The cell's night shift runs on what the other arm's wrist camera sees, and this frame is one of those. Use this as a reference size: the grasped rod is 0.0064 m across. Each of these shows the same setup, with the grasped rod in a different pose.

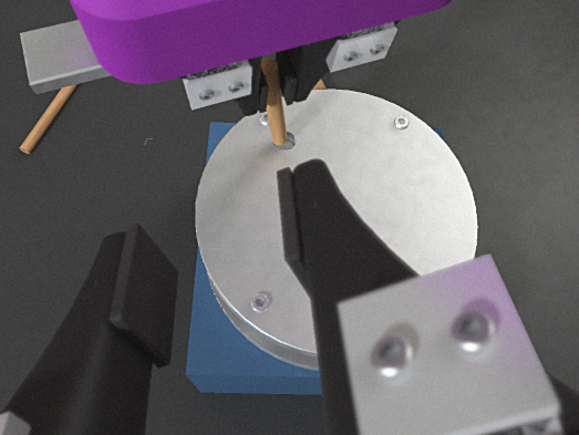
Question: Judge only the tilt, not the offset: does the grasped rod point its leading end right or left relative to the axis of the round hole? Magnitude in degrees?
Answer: right, 4°
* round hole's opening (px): [285, 140]
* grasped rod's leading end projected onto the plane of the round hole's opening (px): [279, 142]
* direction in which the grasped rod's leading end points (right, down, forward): [0.05, 0.43, 0.90]
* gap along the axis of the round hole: 4 mm

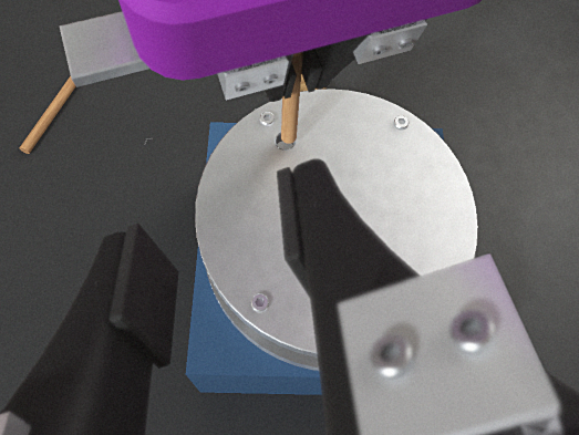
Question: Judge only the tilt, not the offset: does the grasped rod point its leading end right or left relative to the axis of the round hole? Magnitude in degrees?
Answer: 0°
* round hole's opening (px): [285, 140]
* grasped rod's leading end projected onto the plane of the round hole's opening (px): [288, 141]
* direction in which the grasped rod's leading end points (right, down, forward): [-0.02, 0.52, 0.85]
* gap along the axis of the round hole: 4 mm

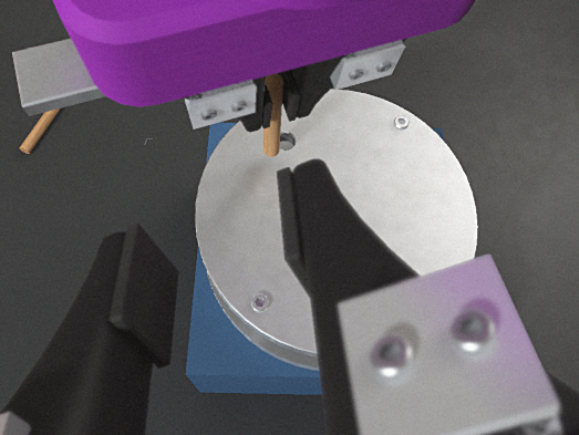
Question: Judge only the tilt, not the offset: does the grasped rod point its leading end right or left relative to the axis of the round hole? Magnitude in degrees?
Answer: left, 1°
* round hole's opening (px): [285, 140]
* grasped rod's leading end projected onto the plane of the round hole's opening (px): [271, 157]
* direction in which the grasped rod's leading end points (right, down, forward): [-0.03, 0.41, 0.91]
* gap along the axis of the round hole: 7 mm

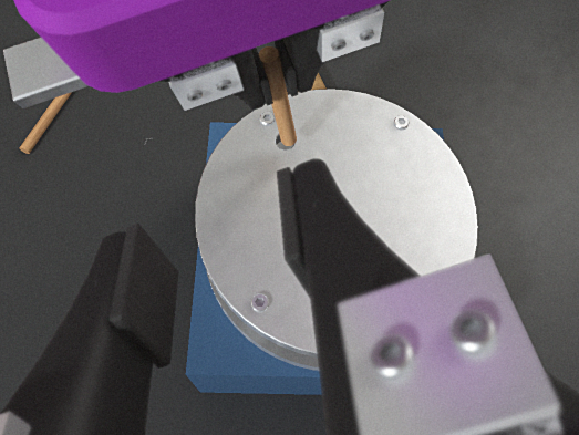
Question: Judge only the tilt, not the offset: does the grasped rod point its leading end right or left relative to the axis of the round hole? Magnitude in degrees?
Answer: right, 8°
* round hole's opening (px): [285, 140]
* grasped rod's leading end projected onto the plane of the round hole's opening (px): [288, 149]
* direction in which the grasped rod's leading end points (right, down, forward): [0.11, 0.49, 0.87]
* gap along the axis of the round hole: 9 mm

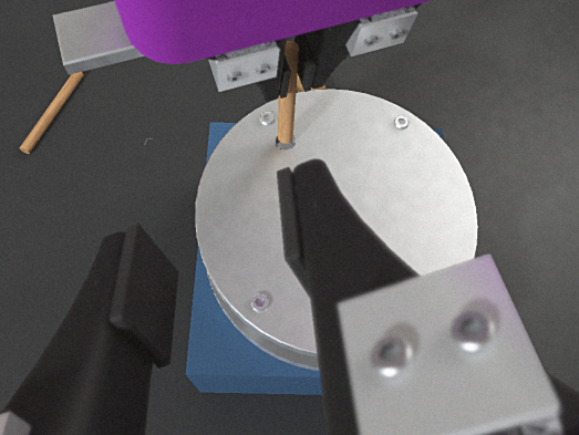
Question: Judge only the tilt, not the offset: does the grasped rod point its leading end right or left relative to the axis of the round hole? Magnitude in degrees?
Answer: 0°
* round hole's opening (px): [285, 140]
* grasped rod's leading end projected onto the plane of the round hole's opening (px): [285, 140]
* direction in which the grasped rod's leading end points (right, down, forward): [-0.02, 0.52, 0.85]
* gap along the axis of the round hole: 4 mm

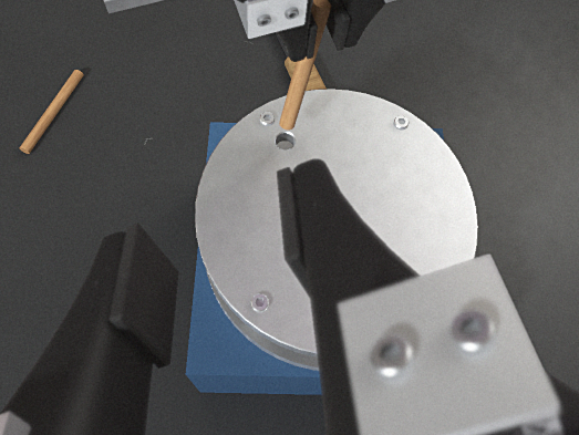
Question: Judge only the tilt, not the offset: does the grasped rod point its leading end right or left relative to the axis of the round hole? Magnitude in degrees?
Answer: left, 10°
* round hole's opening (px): [285, 140]
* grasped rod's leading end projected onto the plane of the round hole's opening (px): [286, 137]
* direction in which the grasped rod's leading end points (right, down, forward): [-0.20, 0.70, 0.68]
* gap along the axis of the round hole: 11 mm

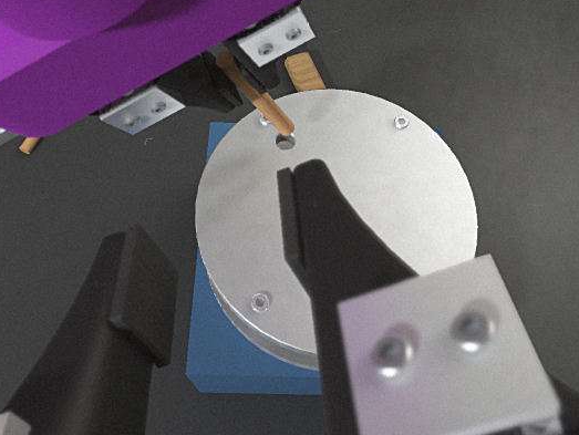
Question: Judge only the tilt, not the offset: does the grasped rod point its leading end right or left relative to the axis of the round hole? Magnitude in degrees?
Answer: right, 20°
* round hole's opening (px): [285, 140]
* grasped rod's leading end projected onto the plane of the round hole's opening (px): [286, 145]
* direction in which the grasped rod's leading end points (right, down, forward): [0.32, 0.39, 0.86]
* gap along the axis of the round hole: 14 mm

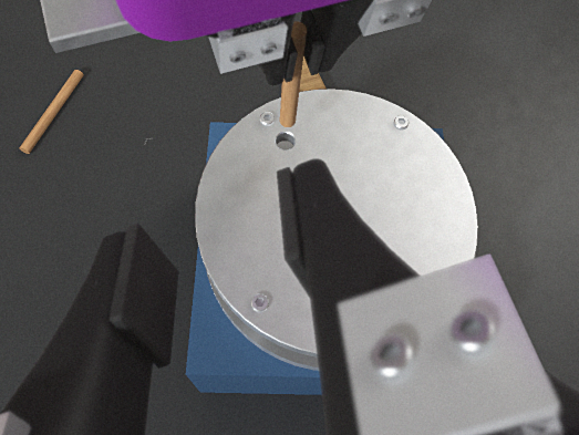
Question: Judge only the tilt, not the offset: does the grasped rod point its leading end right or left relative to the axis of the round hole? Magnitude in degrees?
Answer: left, 1°
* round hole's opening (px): [285, 140]
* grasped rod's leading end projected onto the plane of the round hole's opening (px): [286, 142]
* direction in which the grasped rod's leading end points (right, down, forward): [-0.04, 0.48, 0.88]
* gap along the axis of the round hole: 18 mm
